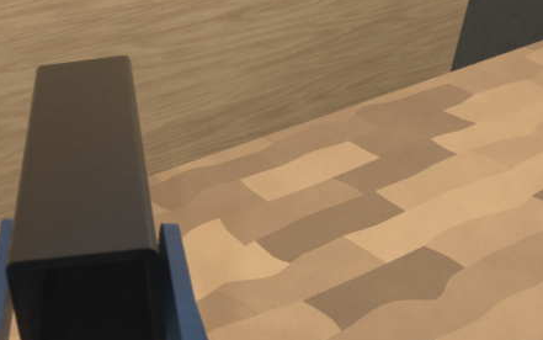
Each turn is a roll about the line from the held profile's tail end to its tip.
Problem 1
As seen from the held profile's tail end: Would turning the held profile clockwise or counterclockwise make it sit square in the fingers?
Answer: Clockwise

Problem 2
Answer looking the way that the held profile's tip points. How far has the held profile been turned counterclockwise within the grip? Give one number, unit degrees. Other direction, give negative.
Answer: 9
